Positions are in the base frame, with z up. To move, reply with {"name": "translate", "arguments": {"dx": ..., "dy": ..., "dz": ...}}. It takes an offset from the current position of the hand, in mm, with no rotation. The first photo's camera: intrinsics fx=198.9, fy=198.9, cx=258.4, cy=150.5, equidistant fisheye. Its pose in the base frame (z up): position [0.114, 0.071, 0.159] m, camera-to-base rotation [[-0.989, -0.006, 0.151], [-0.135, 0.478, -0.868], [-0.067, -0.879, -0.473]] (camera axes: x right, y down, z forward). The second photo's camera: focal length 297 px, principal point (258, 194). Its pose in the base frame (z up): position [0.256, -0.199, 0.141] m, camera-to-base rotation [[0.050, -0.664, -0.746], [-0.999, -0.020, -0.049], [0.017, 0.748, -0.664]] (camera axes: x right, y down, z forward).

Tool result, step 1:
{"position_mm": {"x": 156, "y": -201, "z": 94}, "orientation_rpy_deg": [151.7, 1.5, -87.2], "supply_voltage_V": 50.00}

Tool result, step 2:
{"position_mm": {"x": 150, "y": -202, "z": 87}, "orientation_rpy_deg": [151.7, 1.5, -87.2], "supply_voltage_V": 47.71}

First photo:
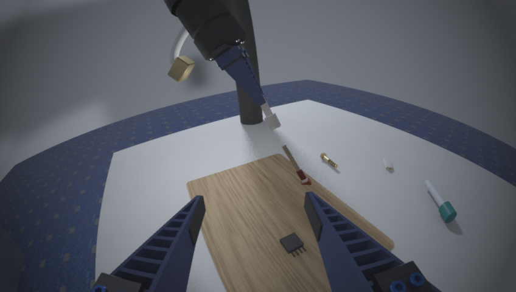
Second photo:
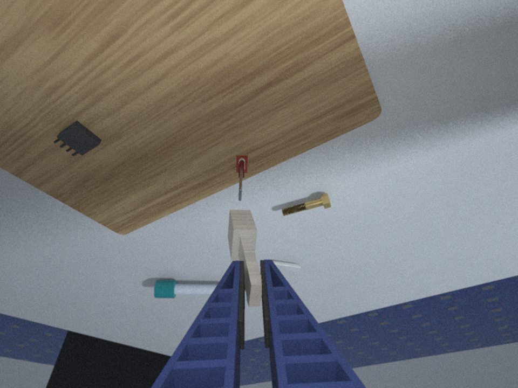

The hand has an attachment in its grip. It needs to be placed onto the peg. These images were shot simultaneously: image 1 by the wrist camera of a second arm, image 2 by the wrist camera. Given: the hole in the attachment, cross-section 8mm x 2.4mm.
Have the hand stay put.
{"name": "translate", "arguments": {"dx": 0, "dy": 0, "dz": 0}}
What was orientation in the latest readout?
[151.7, 1.5, -87.2]
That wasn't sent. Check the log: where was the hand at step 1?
{"x": 156, "y": -201, "z": 94}
